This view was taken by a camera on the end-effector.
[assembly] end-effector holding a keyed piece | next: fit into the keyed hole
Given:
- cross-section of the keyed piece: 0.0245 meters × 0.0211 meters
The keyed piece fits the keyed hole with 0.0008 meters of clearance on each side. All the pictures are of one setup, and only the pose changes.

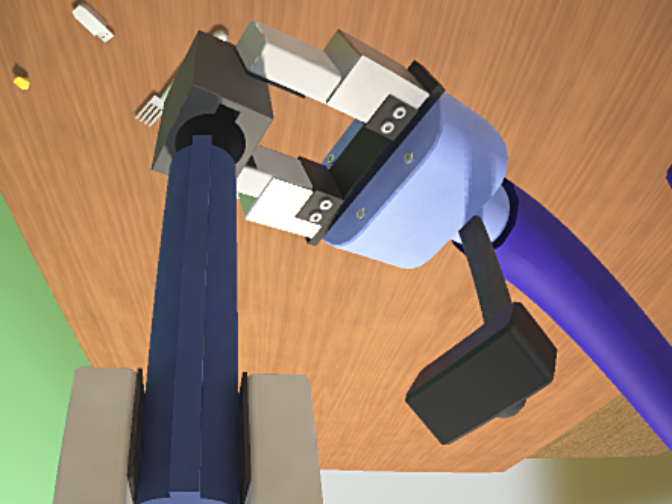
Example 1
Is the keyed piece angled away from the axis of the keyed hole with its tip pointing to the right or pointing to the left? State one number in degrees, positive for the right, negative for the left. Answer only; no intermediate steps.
0
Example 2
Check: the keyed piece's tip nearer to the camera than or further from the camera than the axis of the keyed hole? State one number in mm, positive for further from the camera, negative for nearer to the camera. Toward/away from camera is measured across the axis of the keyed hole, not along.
5.9
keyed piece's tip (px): (202, 170)
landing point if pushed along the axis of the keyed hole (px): (203, 159)

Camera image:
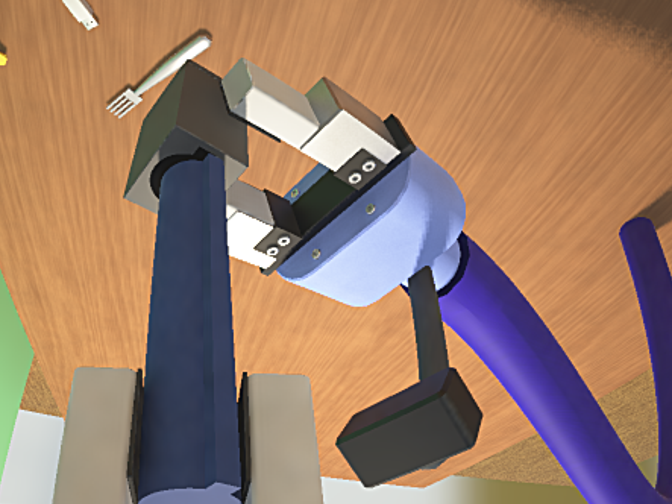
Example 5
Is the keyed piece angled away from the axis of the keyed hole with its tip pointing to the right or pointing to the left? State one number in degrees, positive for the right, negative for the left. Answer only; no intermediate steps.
-2
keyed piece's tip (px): (192, 187)
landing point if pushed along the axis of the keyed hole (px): (193, 182)

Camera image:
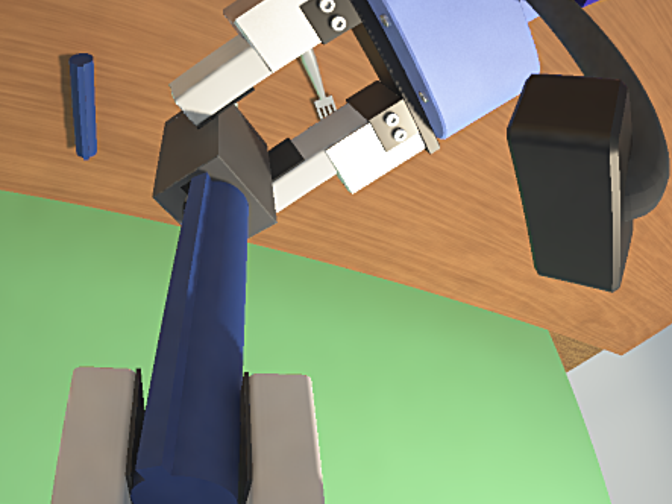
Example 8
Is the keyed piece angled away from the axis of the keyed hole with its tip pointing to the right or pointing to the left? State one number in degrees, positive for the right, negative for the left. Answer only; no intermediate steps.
3
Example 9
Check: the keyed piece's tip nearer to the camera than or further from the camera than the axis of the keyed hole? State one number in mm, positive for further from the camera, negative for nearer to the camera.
-2.2
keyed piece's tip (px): (217, 208)
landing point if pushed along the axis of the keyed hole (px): (217, 205)

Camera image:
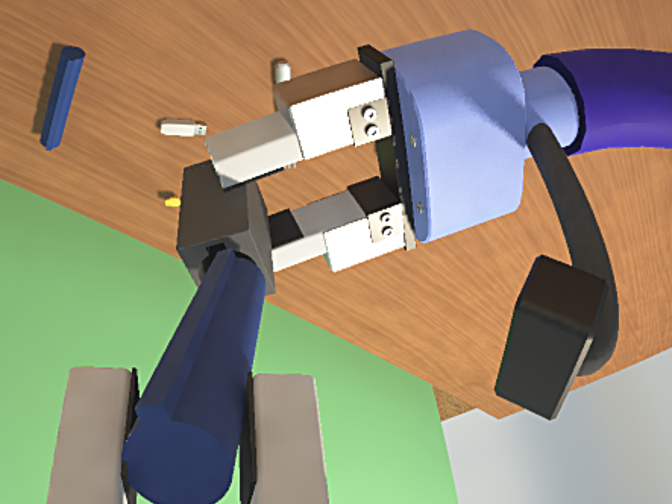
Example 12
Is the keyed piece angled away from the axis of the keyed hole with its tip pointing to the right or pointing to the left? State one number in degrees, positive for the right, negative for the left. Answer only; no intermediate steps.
7
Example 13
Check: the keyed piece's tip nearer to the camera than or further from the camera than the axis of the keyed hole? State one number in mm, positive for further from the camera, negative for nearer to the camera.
-2.3
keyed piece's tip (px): (236, 285)
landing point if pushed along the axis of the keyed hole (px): (236, 268)

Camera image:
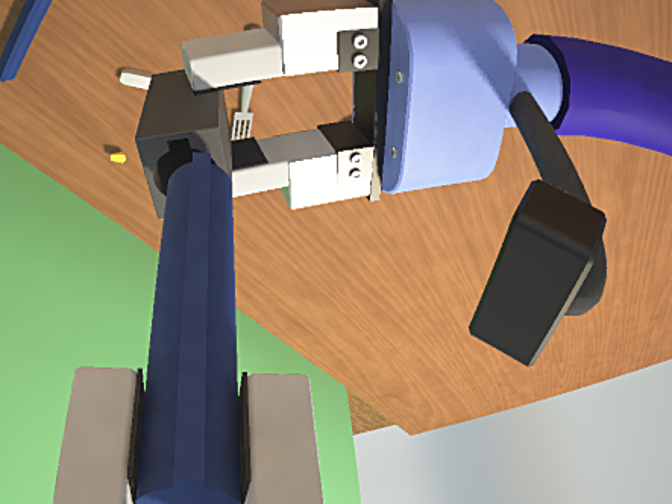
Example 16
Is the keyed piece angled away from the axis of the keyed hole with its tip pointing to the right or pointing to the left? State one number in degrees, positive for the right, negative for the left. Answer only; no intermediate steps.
0
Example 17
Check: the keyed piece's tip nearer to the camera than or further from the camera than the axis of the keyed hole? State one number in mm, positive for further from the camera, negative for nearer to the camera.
-1.4
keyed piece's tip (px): (199, 188)
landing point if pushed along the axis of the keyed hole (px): (200, 173)

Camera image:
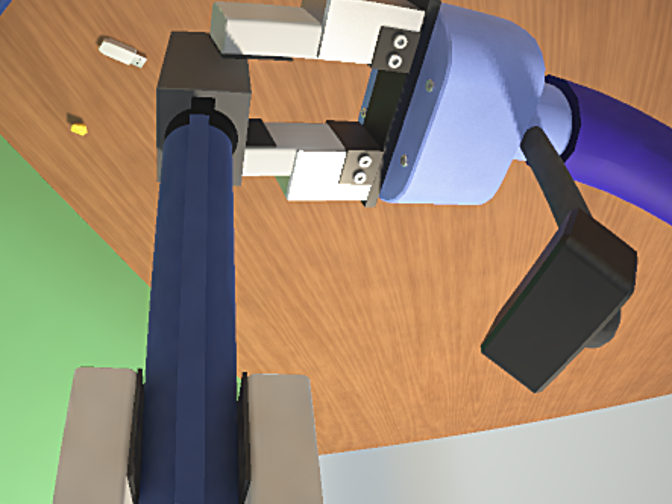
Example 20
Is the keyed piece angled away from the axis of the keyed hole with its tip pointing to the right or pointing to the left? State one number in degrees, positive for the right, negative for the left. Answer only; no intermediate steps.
-1
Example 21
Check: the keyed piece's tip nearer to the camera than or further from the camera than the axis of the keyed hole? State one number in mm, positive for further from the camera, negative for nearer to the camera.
1.8
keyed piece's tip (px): (197, 149)
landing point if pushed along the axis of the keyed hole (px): (198, 144)

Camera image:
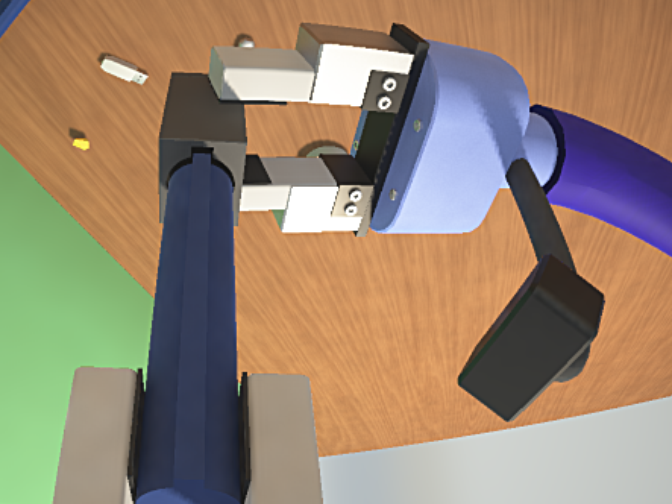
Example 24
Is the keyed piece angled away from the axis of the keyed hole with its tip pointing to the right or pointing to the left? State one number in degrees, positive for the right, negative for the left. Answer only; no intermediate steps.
0
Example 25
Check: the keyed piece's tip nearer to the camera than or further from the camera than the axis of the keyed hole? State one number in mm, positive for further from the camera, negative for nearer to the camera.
0.0
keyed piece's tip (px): (200, 189)
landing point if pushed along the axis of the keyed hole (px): (200, 184)

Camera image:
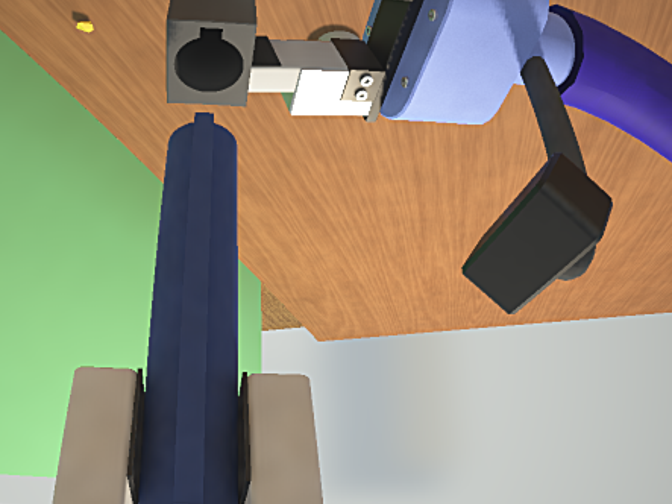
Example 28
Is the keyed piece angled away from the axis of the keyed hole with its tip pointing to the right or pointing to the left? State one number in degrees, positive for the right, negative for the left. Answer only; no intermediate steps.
0
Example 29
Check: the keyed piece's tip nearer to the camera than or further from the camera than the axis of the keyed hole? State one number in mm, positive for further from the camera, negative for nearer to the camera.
11.0
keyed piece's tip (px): (202, 147)
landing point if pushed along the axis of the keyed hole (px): (205, 91)
